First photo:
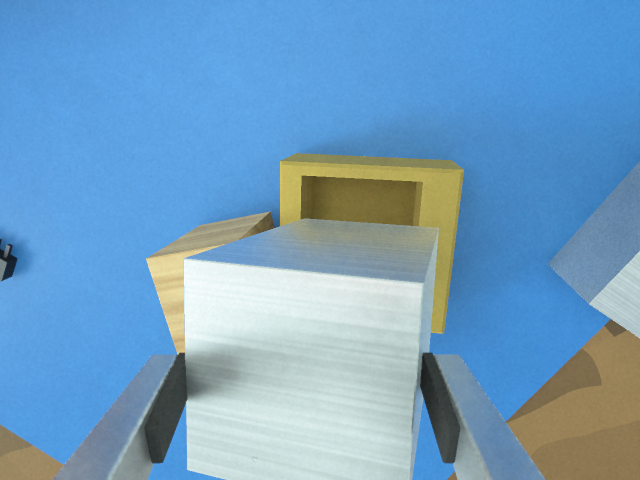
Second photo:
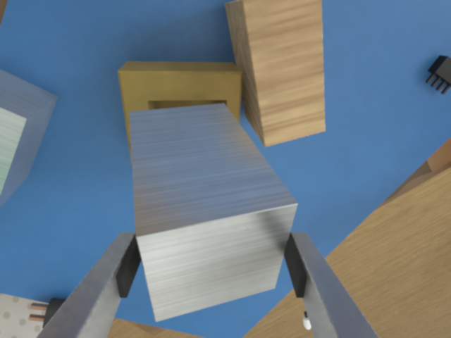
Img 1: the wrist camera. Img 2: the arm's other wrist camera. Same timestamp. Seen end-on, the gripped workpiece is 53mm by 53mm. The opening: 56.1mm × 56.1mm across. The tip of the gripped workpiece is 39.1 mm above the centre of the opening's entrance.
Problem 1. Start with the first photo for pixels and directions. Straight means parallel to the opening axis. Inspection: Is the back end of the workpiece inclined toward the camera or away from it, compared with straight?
The back end is inclined 6° toward the camera.

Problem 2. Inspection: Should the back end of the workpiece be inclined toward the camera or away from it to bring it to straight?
The back end should be inclined 6° away from the camera.

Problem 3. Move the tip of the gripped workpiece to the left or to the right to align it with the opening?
Left

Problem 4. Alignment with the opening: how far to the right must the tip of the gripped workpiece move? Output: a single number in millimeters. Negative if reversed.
-7

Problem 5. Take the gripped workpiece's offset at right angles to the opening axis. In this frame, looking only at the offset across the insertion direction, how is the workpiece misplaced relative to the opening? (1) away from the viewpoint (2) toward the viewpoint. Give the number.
1

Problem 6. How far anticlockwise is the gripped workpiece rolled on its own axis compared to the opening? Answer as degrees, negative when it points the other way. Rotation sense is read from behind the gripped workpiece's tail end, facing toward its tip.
1

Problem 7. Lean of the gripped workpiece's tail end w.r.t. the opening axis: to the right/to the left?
Left

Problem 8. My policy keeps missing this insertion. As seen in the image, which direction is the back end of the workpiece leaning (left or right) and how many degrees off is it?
Left, 9 degrees
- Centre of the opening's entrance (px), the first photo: [357, 236]
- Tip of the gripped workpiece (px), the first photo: [365, 288]
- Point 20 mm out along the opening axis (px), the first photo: [355, 249]
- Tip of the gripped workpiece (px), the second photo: [181, 147]
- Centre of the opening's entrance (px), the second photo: [189, 136]
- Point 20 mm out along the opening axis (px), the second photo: [190, 147]
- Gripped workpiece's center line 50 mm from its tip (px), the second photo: [199, 202]
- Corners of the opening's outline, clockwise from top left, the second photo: [147, 100], [227, 99], [224, 166], [154, 169]
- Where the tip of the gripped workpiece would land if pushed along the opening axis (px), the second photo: [180, 124]
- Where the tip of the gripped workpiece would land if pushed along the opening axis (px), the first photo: [369, 257]

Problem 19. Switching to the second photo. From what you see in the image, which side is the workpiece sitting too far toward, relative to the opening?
The left

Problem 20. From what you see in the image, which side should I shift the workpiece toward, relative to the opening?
The right
